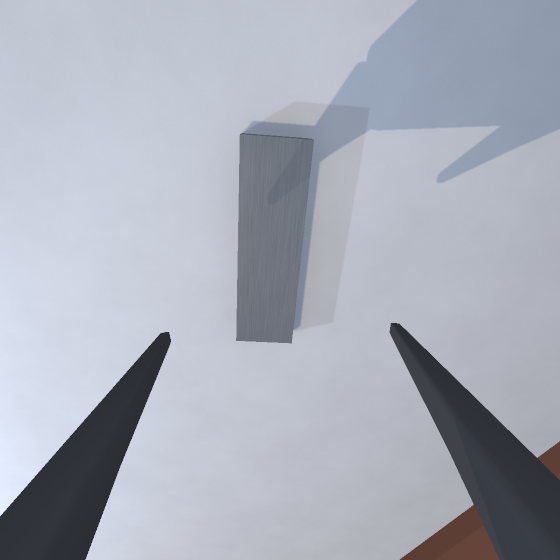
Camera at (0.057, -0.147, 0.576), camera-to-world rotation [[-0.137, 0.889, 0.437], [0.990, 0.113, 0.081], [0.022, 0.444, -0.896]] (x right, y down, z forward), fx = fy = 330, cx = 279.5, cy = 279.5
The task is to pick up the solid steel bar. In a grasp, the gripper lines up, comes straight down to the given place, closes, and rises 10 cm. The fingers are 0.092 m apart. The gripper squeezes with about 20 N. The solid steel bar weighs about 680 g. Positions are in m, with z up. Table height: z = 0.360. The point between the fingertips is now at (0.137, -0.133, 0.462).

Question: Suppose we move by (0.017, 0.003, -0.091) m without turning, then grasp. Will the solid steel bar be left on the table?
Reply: No.

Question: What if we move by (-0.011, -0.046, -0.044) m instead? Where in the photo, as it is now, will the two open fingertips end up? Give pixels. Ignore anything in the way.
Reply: (102, 258) and (282, 251)

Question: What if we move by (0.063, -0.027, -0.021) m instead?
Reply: (131, 401) and (298, 394)
